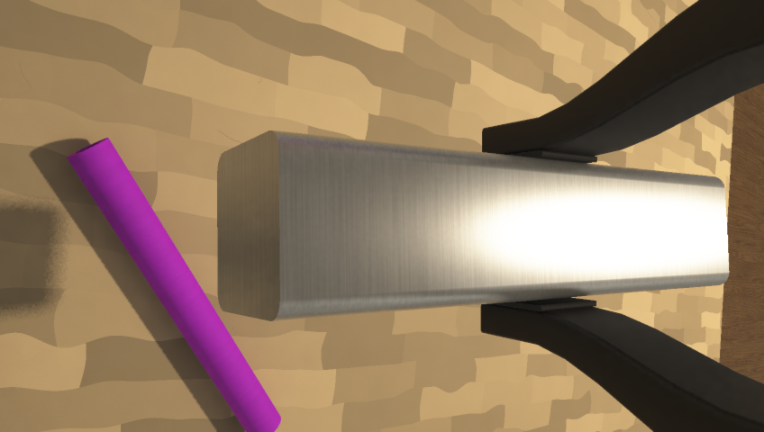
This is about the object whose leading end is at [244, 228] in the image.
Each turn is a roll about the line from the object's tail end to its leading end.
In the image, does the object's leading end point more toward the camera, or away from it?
Toward
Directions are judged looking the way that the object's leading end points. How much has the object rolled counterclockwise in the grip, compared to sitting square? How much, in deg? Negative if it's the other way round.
-3
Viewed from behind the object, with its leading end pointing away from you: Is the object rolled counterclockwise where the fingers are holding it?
No
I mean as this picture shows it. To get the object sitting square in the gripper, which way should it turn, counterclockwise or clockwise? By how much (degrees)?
Clockwise, 3 deg
